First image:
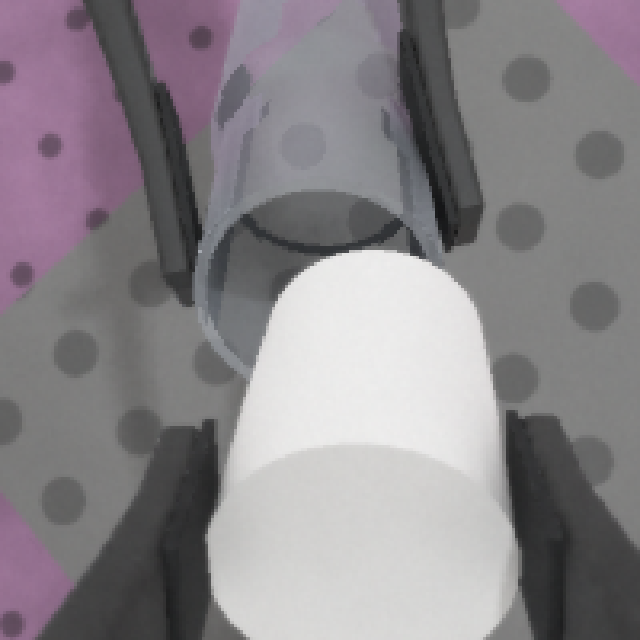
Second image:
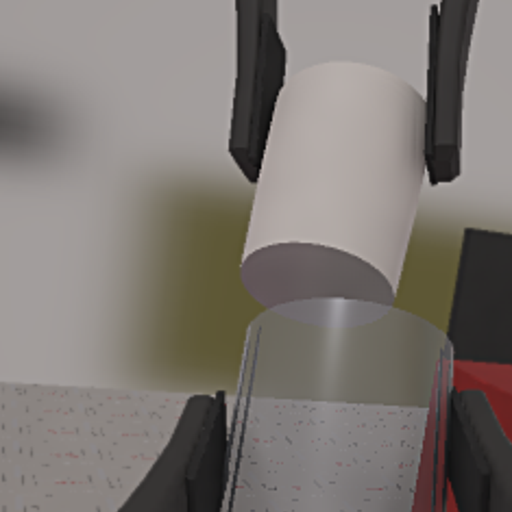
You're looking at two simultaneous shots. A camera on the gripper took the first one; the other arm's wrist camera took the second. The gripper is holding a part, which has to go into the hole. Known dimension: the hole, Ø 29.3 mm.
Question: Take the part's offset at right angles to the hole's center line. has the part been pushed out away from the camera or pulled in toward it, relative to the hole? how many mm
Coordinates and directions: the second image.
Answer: pushed out away from the camera, 2 mm
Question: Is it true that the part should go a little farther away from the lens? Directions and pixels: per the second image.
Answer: No
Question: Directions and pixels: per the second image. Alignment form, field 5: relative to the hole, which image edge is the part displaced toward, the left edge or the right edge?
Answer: Left edge
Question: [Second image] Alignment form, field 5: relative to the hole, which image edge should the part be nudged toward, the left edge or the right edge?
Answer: Right edge
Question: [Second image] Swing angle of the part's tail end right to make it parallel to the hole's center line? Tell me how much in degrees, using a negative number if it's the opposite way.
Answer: -4
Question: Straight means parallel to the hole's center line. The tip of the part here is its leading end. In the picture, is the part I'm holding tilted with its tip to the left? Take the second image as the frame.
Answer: Yes
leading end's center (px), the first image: [375, 341]
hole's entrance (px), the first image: [319, 293]
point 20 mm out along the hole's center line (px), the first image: [317, 377]
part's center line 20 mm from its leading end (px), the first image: [368, 447]
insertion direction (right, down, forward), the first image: [-0.02, -0.44, 0.90]
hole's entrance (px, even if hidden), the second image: [349, 347]
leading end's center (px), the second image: [316, 287]
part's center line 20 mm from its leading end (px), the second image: [337, 194]
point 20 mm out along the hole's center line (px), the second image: [361, 241]
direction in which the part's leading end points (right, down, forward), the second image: [-0.18, 0.83, -0.53]
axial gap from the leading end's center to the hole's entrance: 11 mm
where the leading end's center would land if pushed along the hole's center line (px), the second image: [308, 348]
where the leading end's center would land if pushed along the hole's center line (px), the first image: [372, 297]
